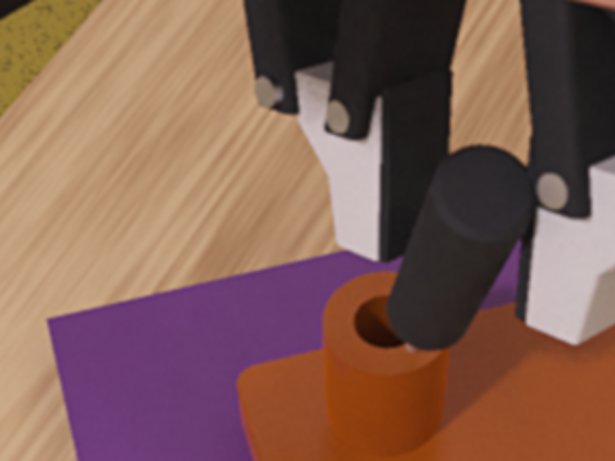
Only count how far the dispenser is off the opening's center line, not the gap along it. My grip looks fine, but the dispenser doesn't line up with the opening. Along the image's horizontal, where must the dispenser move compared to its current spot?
To the left of it.
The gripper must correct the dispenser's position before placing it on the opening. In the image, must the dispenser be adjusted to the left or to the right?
To the left
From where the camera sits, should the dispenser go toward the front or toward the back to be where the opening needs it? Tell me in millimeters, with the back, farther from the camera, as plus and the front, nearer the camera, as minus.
+6.7 mm
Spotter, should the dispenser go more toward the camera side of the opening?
No
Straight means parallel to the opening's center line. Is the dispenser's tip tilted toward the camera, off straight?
No.
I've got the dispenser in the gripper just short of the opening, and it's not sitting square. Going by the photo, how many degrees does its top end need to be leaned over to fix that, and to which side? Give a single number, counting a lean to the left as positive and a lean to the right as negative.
8°
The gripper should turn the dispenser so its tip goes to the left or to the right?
So the tip goes to the right.
